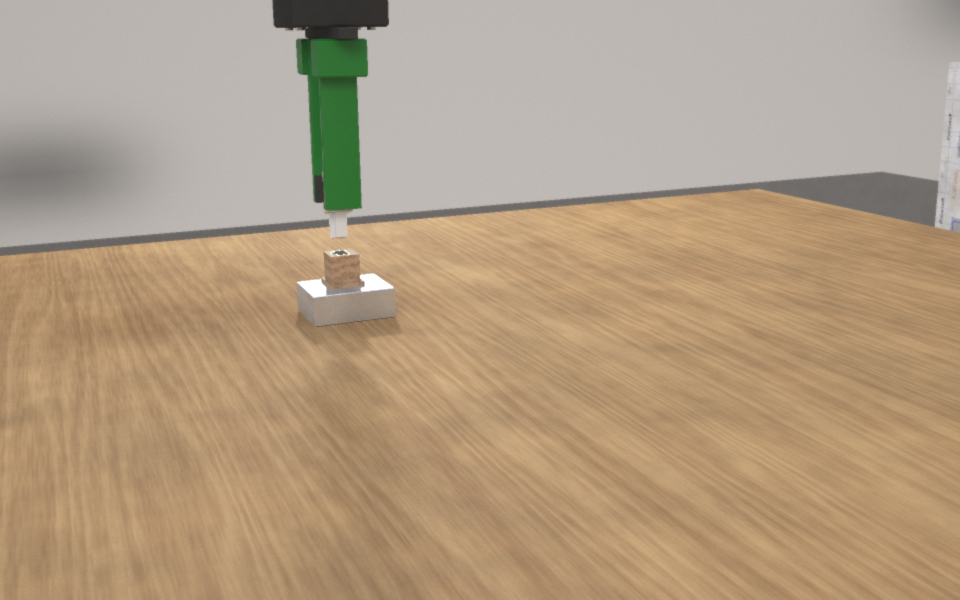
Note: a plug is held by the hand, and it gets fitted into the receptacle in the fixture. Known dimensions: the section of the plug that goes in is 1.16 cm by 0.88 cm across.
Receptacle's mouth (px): (341, 252)
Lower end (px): (340, 237)
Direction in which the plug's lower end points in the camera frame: [0.05, 1.00, 0.00]
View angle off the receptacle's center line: 78.3°
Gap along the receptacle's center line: 8.7 mm
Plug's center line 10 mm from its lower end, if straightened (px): (339, 221)
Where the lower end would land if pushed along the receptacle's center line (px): (340, 252)
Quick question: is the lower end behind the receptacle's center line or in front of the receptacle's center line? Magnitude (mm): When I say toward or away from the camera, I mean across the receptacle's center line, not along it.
Can't tell exactly from this view: somewhere between 6.0 mm in front and 6.0 mm behind. I'd look again from closer, or from another side.
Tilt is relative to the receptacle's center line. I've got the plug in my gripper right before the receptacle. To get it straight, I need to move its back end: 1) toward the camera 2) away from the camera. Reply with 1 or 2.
1
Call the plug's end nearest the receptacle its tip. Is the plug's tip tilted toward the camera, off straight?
Yes.
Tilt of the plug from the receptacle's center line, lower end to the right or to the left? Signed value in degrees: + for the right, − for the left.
-0.1
